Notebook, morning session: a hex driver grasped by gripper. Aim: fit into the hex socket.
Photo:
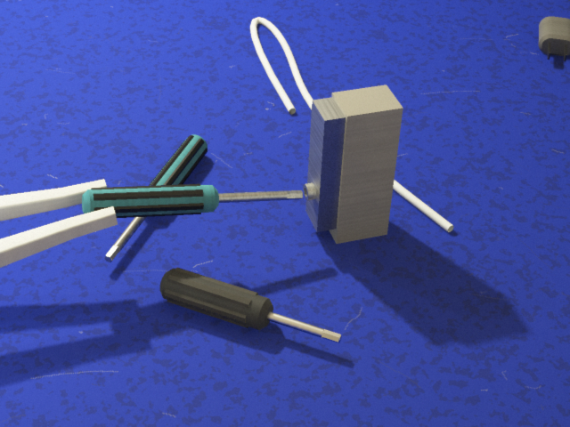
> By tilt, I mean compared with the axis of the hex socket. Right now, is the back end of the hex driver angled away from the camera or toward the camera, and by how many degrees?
Toward the camera, 4 degrees
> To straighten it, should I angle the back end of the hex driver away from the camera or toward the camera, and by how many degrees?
Away from the camera, 4 degrees
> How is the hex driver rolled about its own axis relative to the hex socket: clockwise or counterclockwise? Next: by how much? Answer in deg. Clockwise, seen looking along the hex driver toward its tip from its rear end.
Can't tell exactly from this view: probably between 28° clockwise and 22° counterclockwise. I'd look again from closer, or from another side.
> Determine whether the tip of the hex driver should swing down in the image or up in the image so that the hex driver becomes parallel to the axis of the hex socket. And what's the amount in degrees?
Up, 7°
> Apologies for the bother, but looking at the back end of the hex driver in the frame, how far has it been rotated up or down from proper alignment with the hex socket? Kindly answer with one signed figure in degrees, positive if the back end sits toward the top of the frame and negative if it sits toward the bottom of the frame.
+7°
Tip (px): [301, 194]
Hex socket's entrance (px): [305, 192]
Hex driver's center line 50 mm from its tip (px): [221, 198]
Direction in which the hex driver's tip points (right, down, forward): [0.95, -0.05, 0.32]
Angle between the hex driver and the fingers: 14°
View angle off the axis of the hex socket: 74°
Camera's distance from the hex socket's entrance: 61.7 cm
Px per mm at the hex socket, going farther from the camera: 0.5
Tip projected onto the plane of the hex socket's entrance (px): [307, 193]
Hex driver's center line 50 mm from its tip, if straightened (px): [221, 208]
